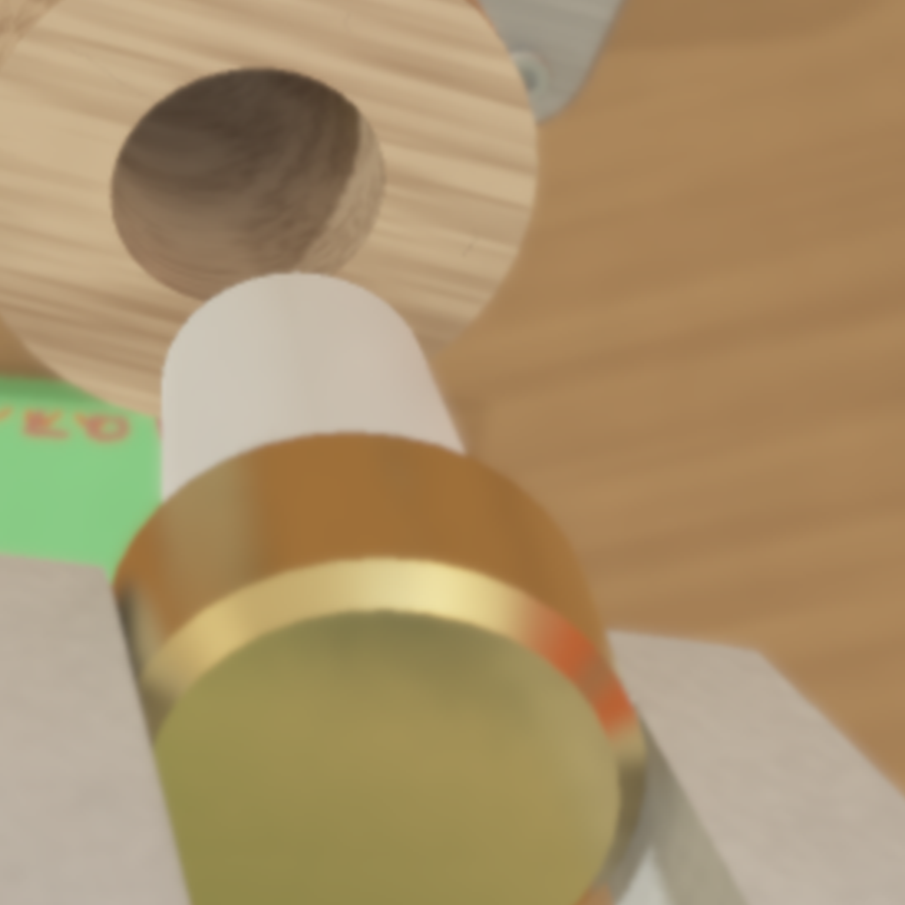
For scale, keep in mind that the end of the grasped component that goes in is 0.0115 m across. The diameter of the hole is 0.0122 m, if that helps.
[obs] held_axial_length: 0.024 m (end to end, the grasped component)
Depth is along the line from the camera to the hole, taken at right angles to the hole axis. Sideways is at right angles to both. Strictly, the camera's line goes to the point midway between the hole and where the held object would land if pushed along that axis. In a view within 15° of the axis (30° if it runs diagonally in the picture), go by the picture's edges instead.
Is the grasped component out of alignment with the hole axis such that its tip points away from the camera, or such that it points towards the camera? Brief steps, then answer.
Tip at x=293, y=387
20 mm back along its center line: x=359, y=709
If it were straight, that would be at x=403, y=735
The difference has a component of 34.9 px towards the camera
At about 24.55 px/mm, that's 34.9 / 24.55 = 1.4 mm
Its tail end leans asin(1.4 / 20) = 4° that way, so its tip points away from the camera
Final answer: away
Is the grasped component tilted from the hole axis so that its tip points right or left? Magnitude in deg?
right, 3°
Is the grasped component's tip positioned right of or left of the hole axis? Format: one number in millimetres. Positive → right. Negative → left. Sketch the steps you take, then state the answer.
Tip at x=293, y=387, hole at x=247, y=189
Gap along the axis ≈ 15.5 mm
Pushed straight in, it lands at x=231, y=193
Its miss has a component of 16.2 px left
Scale that way ≈ 22.82 px/mm
Offset = 16.2 / 22.82 = 0.7 mm
Final answer: -0.7
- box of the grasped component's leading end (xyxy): [162, 273, 426, 498]
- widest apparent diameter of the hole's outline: 277 px
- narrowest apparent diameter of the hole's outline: 234 px
